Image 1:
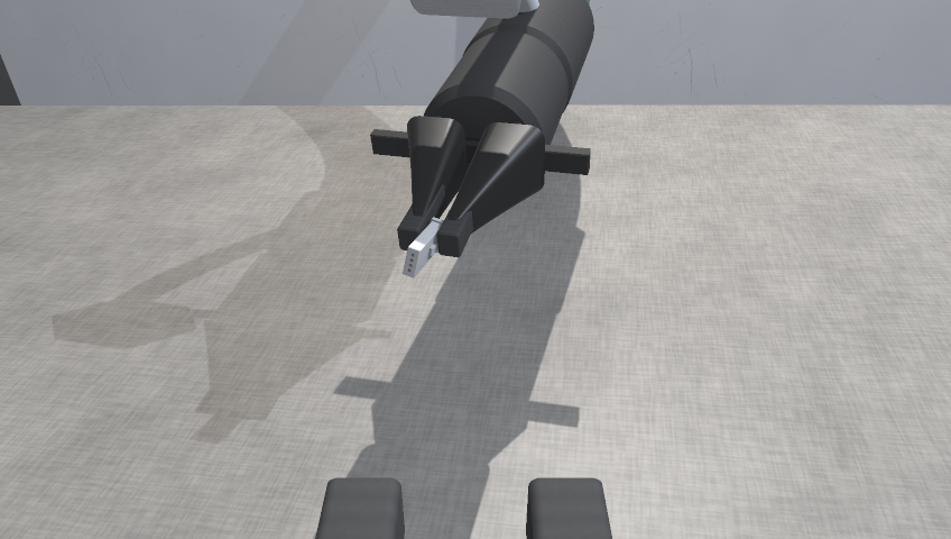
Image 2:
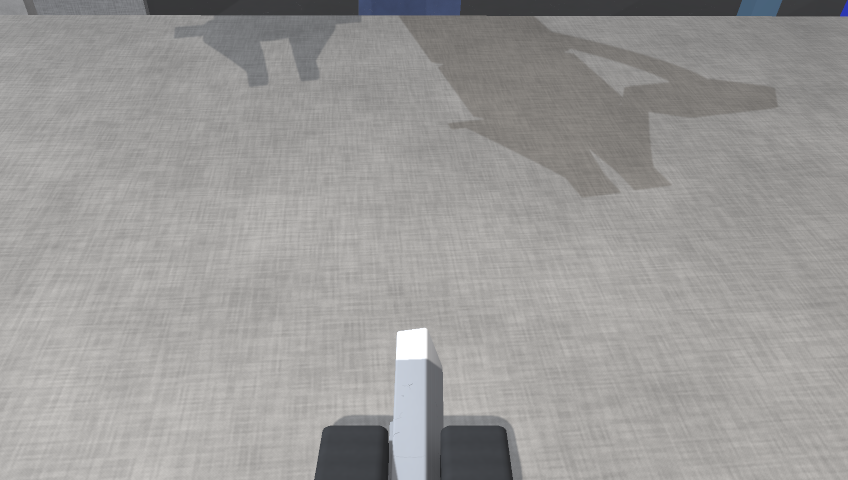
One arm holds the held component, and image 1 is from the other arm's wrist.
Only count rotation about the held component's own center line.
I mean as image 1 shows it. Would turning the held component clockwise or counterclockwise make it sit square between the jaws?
counterclockwise
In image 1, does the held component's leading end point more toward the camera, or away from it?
toward
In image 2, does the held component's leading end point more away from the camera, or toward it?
away
